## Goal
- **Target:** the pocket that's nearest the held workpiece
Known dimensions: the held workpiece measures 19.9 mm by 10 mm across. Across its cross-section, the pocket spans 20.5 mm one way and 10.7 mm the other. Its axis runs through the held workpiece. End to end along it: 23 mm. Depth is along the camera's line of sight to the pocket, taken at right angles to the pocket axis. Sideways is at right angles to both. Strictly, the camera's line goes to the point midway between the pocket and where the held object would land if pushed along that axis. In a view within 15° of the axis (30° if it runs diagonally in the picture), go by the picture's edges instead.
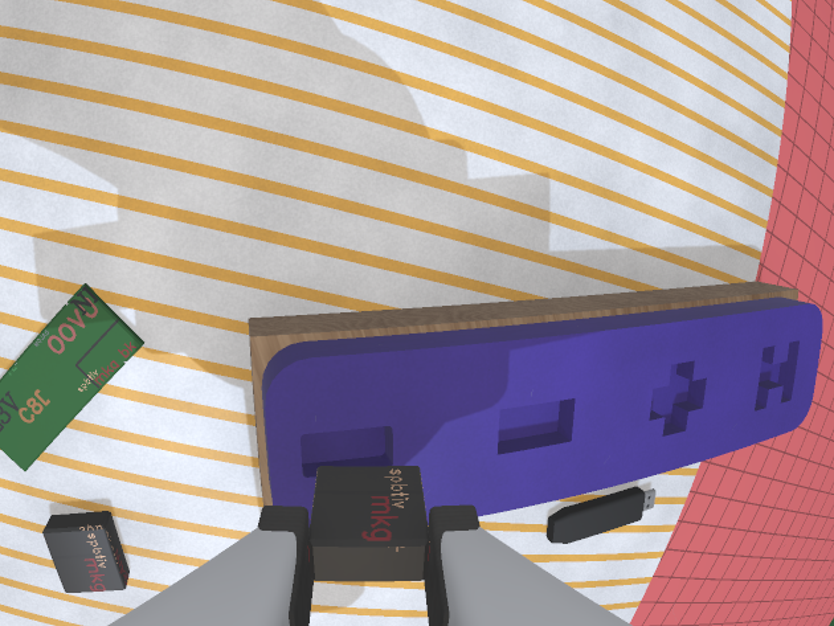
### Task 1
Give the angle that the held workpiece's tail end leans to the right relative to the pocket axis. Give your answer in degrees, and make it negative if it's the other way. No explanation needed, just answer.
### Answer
-15
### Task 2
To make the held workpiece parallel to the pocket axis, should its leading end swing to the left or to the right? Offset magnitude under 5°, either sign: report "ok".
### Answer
left
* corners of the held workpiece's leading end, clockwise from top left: (322, 467), (415, 466), (413, 499), (323, 500)
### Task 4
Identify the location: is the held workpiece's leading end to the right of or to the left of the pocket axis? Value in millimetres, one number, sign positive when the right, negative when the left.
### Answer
1
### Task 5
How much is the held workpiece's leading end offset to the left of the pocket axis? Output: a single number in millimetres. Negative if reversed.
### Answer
-1
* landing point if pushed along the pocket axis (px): (353, 453)
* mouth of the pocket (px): (347, 452)
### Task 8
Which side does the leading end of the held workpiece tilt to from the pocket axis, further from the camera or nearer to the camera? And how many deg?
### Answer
3° nearer
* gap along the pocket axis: 15 mm
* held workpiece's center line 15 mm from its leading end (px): (368, 533)
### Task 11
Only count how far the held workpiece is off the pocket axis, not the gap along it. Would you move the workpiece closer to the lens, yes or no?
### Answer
Yes
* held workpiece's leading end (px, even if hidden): (368, 484)
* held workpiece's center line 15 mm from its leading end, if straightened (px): (387, 522)
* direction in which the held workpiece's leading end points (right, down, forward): [0.00, -0.28, 0.96]
